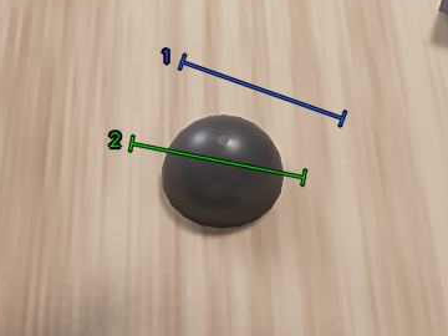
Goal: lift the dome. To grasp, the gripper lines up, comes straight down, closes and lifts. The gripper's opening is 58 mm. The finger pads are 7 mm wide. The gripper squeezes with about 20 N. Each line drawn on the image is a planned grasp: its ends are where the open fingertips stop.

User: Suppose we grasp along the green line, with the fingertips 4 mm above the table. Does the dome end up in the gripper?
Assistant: Yes
